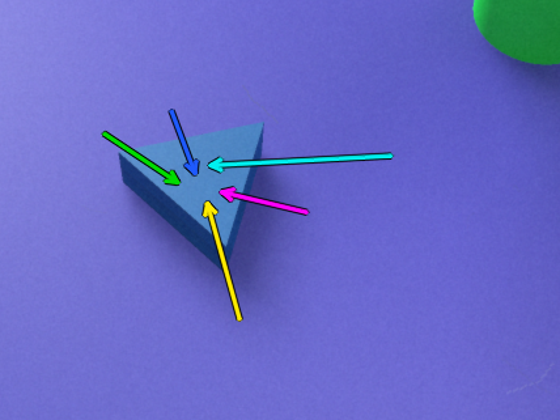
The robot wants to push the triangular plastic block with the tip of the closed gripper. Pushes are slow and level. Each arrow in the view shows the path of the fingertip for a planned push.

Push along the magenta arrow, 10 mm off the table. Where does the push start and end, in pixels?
From (306, 212) to (222, 192)

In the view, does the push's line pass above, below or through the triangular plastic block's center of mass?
Through it

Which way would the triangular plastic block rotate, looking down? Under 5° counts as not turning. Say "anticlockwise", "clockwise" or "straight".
straight
